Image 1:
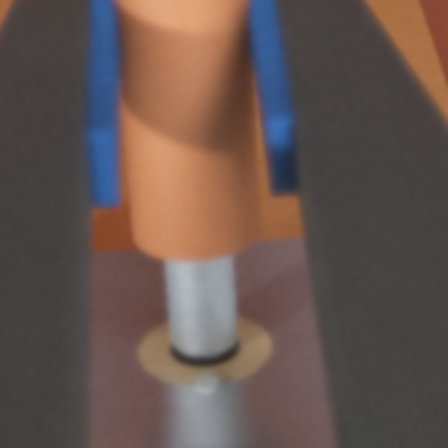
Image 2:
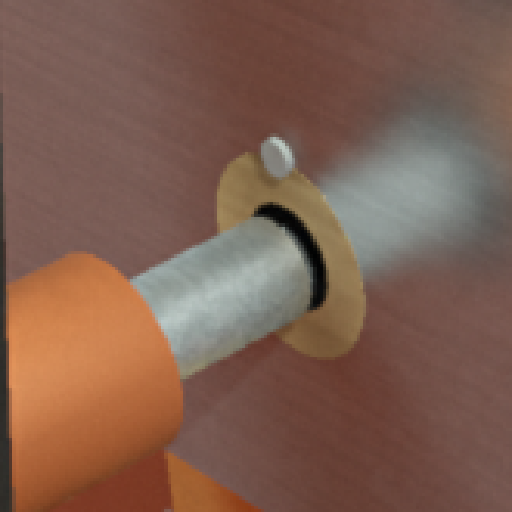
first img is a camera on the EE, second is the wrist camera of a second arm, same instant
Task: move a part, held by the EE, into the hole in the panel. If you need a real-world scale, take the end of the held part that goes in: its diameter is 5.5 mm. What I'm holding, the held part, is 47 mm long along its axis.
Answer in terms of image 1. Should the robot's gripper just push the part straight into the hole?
Yes. It's lined up and straight, so push it straight in.
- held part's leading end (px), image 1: [204, 346]
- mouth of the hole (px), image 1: [205, 349]
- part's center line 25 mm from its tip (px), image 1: [186, 73]
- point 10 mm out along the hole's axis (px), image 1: [197, 244]
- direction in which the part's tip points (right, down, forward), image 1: [0.07, 0.90, 0.44]
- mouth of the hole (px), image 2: [289, 256]
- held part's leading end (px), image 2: [287, 261]
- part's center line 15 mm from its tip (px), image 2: [49, 386]
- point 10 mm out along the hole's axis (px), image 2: [133, 339]
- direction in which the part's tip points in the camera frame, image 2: [0.78, -0.43, 0.46]
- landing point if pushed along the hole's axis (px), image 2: [289, 260]
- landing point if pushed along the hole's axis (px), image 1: [205, 347]
